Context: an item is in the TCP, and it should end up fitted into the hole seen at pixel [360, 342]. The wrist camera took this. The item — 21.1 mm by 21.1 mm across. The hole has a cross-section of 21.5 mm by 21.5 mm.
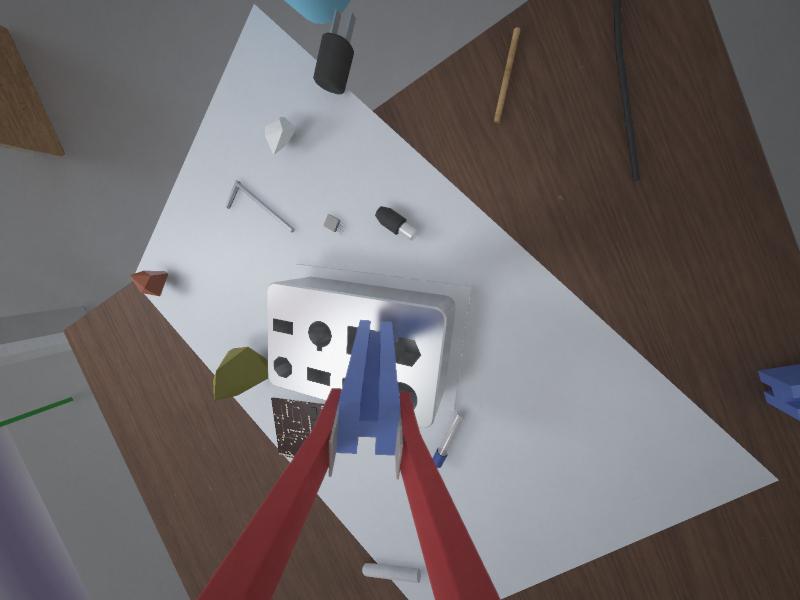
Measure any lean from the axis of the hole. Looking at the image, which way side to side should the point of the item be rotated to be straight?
Right

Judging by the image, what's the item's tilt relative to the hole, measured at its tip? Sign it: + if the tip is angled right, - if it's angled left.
-21°

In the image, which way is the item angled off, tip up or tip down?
Tip up

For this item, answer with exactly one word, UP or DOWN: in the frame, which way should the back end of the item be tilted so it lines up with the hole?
UP

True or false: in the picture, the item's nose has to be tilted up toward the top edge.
False

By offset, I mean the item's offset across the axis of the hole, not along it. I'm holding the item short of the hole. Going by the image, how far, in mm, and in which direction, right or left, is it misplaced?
15 mm, right

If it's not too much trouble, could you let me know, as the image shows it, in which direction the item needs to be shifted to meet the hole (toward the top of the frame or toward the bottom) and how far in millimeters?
Toward the bottom of the frame, 9 mm

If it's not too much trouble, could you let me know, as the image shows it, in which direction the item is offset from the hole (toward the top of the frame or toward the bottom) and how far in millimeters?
Toward the top of the frame, 9 mm

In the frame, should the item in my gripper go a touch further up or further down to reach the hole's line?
down
